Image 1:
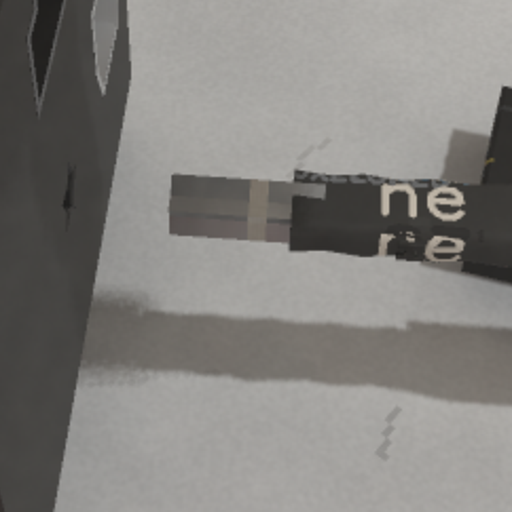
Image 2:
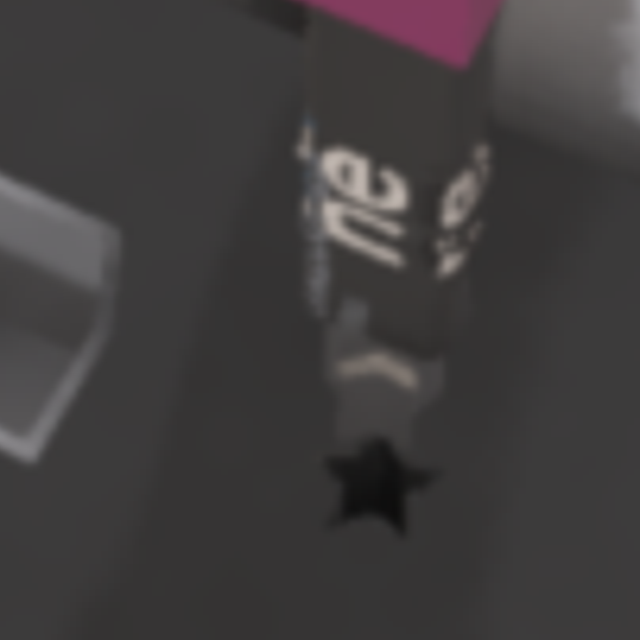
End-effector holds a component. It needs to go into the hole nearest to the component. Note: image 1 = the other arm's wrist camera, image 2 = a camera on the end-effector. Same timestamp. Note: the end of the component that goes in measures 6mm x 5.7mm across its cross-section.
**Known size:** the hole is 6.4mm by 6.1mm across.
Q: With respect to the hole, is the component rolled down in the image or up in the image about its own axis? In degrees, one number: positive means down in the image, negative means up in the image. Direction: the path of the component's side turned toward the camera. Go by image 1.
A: 0

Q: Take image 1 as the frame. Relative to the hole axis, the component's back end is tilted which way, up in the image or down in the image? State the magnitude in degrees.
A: 0°
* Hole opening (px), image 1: x=69, y=194
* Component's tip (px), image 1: x=171, y=201
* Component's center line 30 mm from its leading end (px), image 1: x=490, y=224
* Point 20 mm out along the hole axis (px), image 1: x=280, y=209
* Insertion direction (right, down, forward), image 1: [-1.00, -0.07, 0.03]
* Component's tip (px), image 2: x=380, y=403
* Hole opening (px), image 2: x=376, y=482
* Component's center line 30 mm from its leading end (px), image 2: x=397, y=93
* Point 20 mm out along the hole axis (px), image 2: x=386, y=309
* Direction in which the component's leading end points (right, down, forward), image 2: [-0.03, 0.45, 0.89]
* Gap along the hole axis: 9.6 mm
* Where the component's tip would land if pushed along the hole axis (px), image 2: x=375, y=482
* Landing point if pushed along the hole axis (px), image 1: x=69, y=194
